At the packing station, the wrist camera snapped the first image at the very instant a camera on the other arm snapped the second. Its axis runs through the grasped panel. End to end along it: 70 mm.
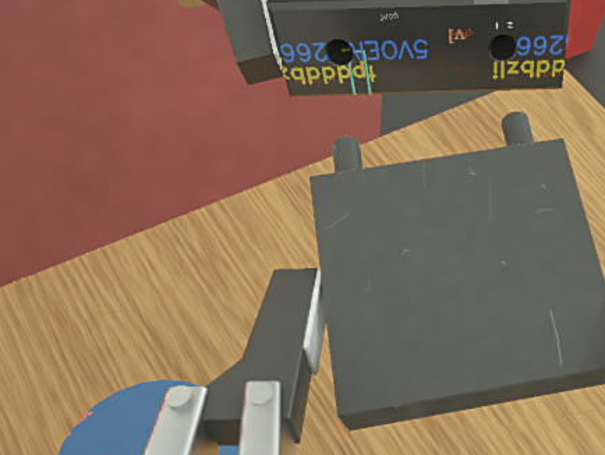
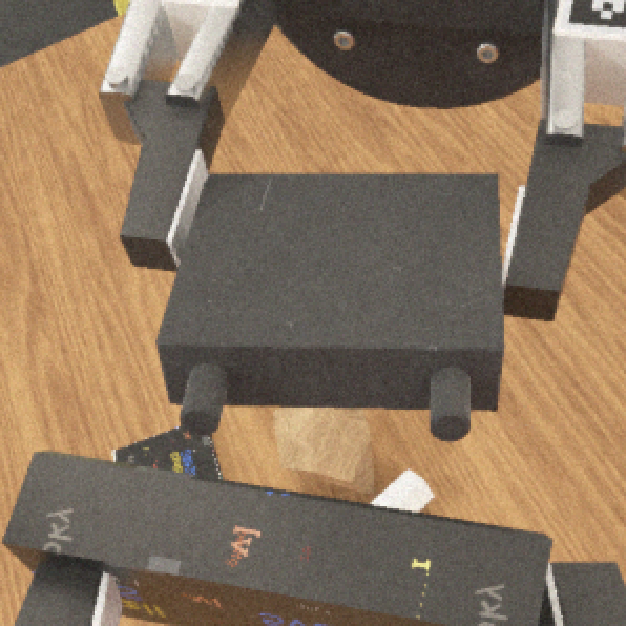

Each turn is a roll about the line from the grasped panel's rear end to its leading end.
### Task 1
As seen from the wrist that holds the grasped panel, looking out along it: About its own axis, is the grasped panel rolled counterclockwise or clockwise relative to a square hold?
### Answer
clockwise
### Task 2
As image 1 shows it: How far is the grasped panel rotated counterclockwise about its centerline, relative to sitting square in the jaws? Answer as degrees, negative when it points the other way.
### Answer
-1.5
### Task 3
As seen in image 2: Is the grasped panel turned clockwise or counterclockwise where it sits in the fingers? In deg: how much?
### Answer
counterclockwise, 1.5 degrees
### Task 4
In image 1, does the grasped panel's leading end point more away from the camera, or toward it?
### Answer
away
